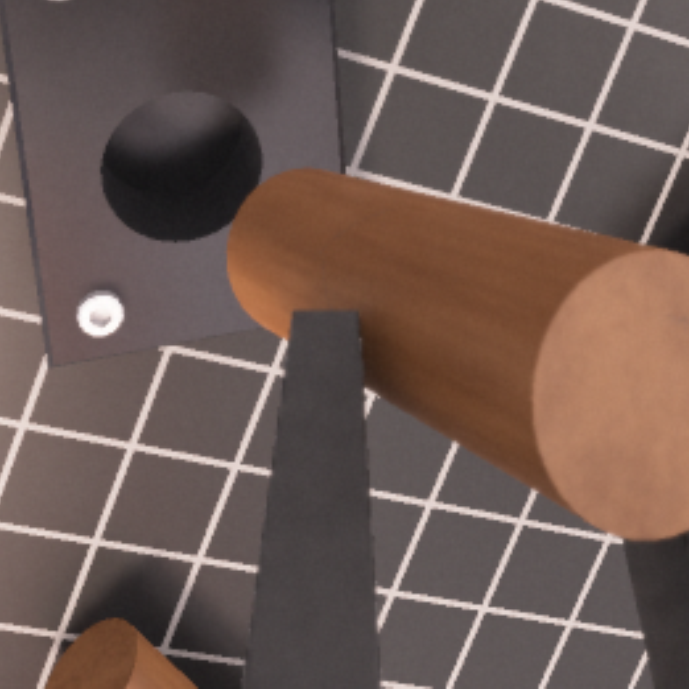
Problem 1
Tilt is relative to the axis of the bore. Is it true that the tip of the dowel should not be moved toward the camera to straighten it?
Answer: No
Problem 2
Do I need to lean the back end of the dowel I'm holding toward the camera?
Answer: No.
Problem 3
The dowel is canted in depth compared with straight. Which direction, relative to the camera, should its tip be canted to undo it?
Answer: Toward the camera
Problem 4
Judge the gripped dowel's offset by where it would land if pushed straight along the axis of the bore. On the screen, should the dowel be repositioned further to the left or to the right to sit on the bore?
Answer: It should be repositioned further to the left.
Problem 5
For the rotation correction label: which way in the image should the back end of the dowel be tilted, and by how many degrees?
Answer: Left, 14°
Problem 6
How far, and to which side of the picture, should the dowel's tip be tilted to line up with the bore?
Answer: 14° to the right
